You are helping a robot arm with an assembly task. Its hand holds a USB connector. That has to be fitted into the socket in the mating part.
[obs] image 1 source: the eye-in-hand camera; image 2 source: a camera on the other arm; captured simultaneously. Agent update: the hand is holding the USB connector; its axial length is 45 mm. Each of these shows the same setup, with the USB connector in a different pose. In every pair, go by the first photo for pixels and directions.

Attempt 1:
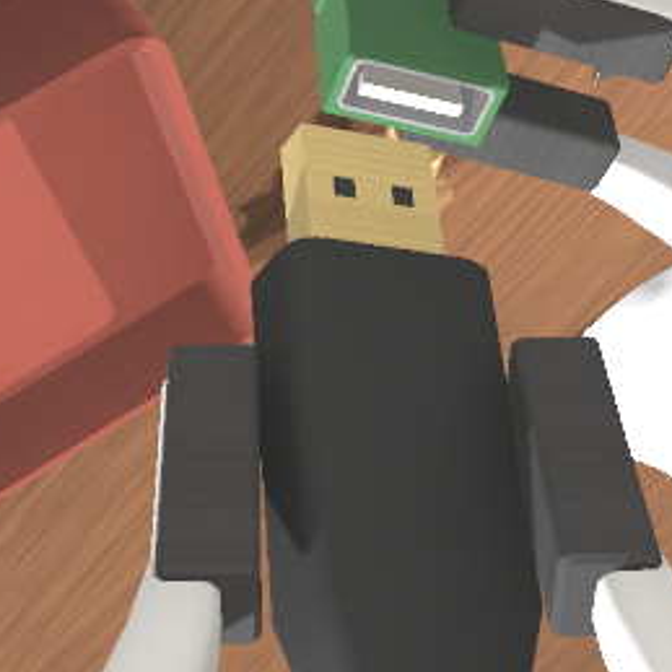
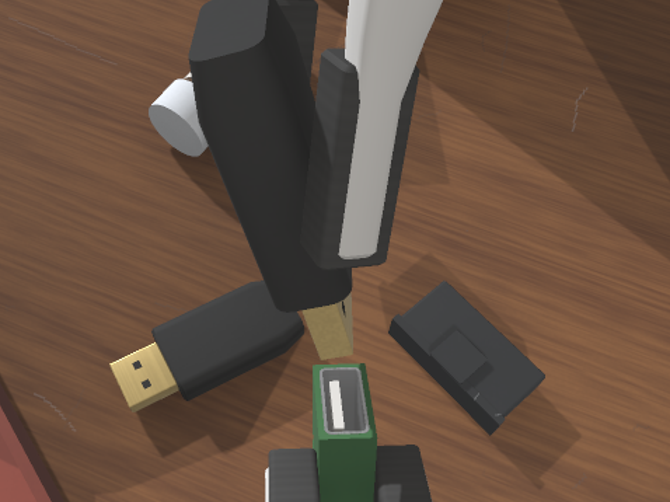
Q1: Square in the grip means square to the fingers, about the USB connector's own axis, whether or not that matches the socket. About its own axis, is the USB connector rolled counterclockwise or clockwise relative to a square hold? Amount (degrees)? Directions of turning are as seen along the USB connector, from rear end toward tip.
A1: 23 degrees clockwise
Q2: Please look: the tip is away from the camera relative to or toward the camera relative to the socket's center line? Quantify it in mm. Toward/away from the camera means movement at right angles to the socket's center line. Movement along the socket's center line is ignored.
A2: 2 mm toward
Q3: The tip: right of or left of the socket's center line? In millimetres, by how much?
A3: 6 mm left
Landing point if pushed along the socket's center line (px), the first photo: (348, 87)
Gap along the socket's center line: 8 mm

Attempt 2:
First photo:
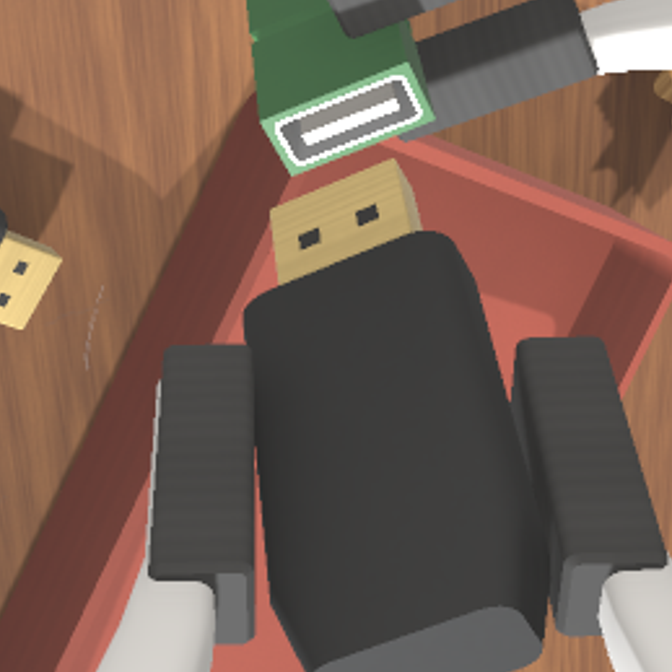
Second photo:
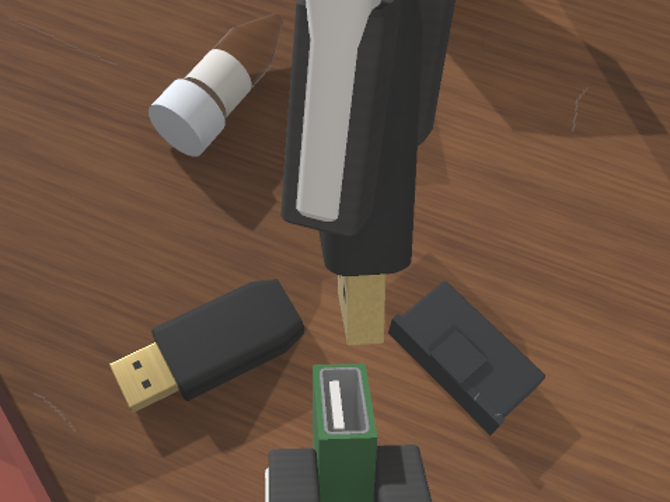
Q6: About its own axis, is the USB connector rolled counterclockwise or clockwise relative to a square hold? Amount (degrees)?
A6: 25 degrees counterclockwise
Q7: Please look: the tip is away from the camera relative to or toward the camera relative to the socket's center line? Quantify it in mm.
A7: 2 mm toward
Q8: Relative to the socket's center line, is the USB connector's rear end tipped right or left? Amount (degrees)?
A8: 0 degrees
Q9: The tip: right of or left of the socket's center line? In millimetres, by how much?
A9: 2 mm left
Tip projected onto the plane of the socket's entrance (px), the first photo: (325, 111)
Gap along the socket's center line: 13 mm

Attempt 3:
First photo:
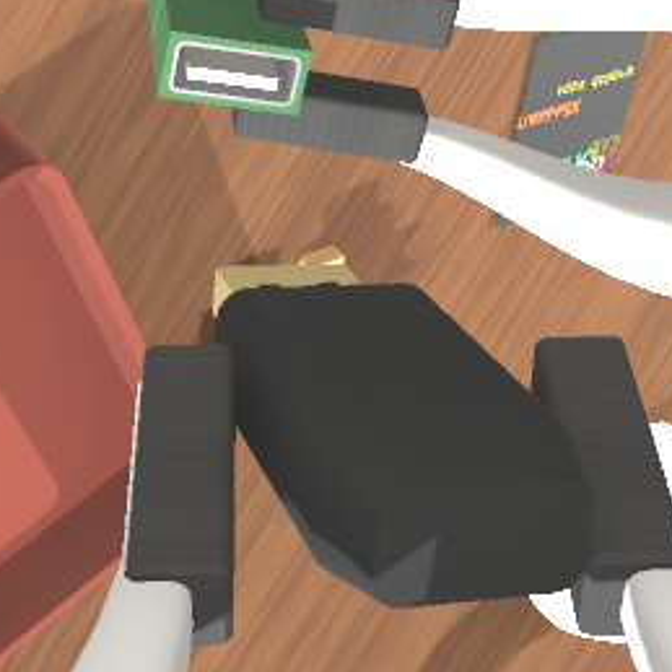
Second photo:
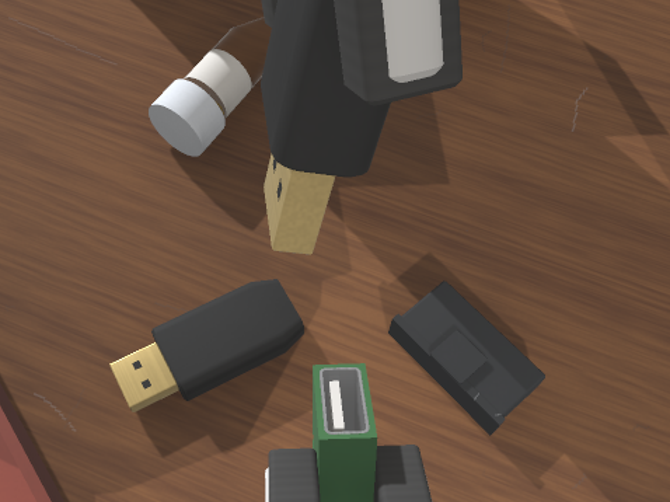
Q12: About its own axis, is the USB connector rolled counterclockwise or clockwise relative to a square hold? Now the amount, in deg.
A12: 6 degrees clockwise
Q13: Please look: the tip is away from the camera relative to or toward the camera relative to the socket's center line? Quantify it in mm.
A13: 8 mm away
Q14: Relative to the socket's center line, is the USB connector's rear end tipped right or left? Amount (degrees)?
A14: 12 degrees right
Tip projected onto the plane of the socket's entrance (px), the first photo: (245, 138)
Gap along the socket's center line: 29 mm
